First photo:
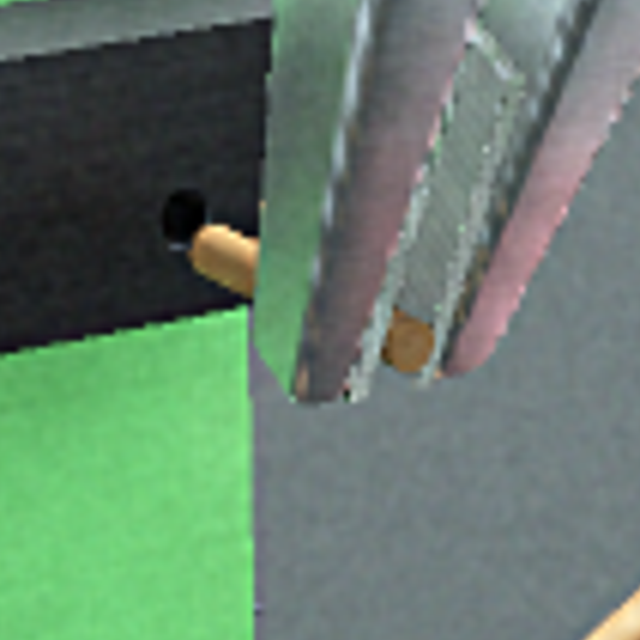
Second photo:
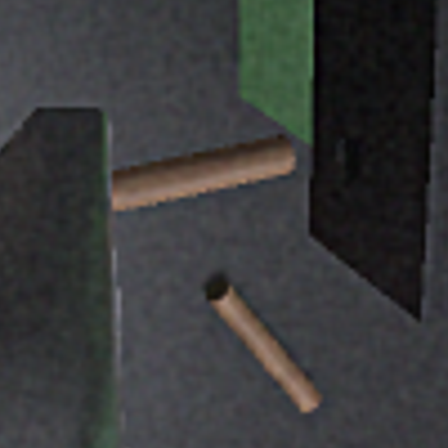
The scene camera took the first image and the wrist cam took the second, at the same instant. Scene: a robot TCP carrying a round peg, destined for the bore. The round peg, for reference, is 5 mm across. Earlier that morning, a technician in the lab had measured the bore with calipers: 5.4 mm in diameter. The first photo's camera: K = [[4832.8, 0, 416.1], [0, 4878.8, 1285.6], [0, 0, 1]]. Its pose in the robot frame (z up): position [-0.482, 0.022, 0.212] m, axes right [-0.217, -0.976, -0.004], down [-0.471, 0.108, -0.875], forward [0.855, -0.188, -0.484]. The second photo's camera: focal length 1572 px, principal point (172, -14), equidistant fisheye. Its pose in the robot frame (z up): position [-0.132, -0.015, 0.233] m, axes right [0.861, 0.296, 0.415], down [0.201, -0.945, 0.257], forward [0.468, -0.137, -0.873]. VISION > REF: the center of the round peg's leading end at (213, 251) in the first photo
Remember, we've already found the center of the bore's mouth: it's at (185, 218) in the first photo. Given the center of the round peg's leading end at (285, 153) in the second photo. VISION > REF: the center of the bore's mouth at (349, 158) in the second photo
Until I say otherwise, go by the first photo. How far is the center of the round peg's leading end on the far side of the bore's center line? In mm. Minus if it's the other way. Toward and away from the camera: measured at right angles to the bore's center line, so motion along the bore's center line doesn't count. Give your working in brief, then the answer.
The first photo: tip at (213, 251), bore at (185, 218)
The second photo: tip at (285, 153), bore at (349, 158)
Let g be the gap along the axis, d the offset away from the first photo's camera, and s the offset downward in the first photo
s ≈ 1.7 mm
In the first photo it looks 3.8 mm out along the axis: 0.55 g + 0.84 d = 3.8
In the second photo it looks 8.0 mm out along the axis: 0.88 g + 0.4 d + 0.26 s = 8.0
Solving: g = 9.3 mm, d = -1.6 mm
So: -1.6

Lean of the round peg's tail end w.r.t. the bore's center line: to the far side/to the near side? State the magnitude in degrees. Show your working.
If it were straight, the round peg would be seen about 34° from end-on
It's seen about 35° from end-on
Its tail end leans 35 - 34 = 1° to the far side, so its tip points to the near side
So: Far side, 1°

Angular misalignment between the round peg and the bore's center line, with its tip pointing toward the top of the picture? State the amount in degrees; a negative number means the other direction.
-1

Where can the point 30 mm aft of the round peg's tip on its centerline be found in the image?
(379, 330)

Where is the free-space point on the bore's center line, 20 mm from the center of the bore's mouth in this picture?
(287, 269)

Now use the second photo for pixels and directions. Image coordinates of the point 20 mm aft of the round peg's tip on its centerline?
(141, 185)

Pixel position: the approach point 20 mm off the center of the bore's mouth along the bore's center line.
(212, 186)

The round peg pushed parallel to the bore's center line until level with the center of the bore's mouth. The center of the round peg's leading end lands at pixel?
(348, 141)

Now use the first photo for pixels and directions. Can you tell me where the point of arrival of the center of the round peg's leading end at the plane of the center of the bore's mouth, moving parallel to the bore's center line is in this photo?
(166, 227)
